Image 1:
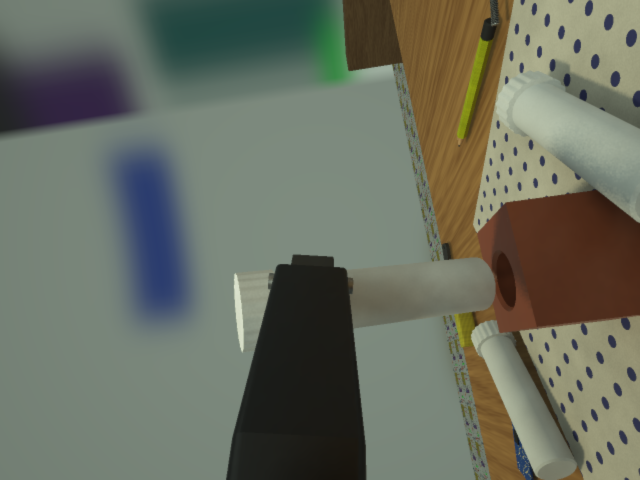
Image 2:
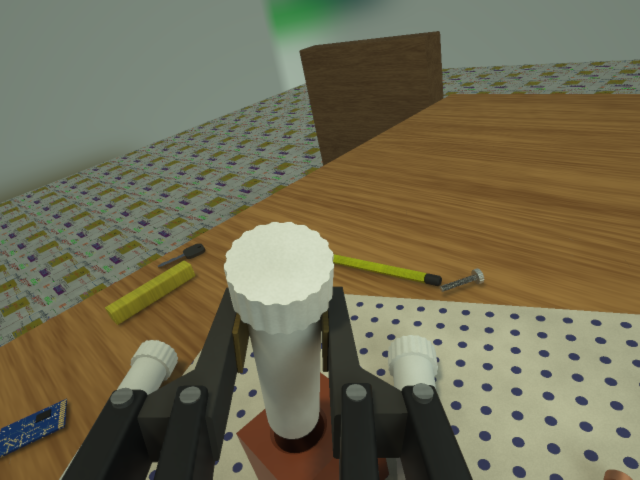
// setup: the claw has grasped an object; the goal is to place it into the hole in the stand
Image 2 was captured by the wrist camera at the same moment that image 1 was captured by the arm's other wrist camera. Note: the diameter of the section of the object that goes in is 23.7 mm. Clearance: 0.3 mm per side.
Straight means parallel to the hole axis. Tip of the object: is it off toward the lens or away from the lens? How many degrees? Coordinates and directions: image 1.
Away from the lens, 20°

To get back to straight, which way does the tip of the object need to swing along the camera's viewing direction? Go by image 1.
Toward the camera

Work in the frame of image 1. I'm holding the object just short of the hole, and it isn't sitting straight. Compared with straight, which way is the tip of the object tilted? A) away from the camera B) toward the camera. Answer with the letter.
A
